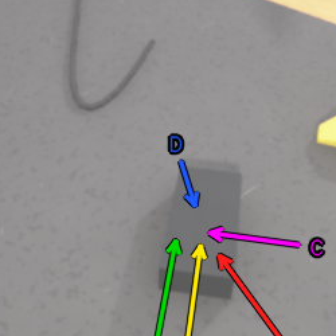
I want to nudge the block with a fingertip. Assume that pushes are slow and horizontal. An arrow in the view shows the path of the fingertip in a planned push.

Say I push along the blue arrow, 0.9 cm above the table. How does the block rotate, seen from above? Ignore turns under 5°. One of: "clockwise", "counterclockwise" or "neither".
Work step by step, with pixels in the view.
The push goes from [181, 161] to [194, 205].
In the view, it goes mostly down.
The center of mass is at [203, 227].
The push's line passes through the center of mass.
Pushing down, through the center of mass, slides it with almost no turn.
Answer: neither
